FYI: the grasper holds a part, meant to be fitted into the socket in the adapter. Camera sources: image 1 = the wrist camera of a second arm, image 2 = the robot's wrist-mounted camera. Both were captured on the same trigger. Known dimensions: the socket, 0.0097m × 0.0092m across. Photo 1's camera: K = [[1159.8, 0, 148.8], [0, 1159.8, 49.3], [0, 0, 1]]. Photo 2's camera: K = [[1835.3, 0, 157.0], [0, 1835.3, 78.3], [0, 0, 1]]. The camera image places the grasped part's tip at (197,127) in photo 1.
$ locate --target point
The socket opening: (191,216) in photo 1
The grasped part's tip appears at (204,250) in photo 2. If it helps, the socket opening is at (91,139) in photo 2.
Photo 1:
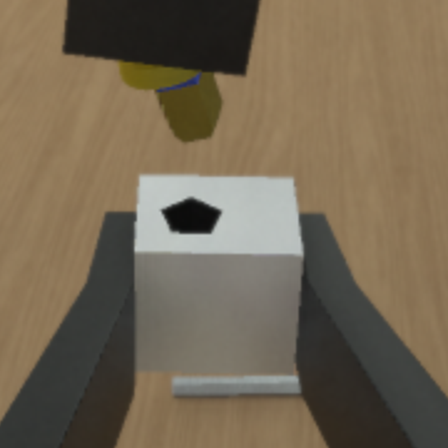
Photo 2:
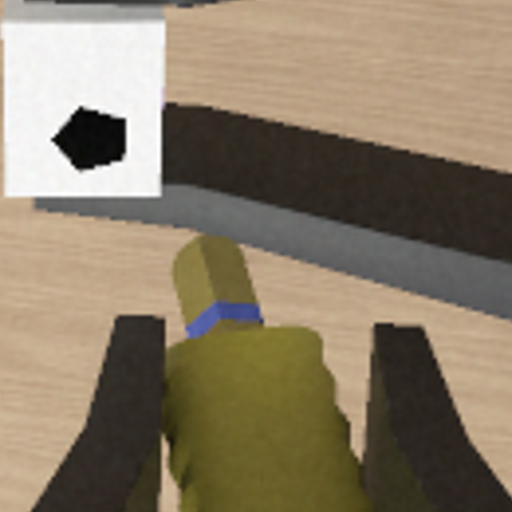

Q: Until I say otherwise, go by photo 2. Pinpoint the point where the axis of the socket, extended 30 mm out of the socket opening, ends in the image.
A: (96,284)

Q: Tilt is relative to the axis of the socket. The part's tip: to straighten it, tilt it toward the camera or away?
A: Away, by 17°.

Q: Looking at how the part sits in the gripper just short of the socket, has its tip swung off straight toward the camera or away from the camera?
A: Its tip has swung 17° toward the camera.

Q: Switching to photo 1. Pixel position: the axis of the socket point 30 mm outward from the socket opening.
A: (194,45)

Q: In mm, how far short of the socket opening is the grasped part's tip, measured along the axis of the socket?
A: 24 mm

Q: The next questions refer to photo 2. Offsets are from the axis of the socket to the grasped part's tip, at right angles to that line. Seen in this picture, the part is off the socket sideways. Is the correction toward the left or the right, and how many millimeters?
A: Toward the left, 12 mm

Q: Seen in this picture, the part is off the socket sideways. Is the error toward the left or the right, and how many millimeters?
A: Toward the right, 12 mm

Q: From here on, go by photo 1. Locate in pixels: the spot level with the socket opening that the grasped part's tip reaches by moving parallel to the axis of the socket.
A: (194,268)

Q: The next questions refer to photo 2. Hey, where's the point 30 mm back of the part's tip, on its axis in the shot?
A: (268,479)

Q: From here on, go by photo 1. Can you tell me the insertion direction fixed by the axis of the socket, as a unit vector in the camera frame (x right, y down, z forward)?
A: [0.00, 0.87, 0.49]

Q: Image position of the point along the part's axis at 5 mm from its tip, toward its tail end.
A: (187,100)

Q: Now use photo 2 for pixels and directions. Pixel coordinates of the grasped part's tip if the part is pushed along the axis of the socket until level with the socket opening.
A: (190,136)

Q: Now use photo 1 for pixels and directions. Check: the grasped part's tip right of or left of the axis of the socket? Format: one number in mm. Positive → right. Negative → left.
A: 1
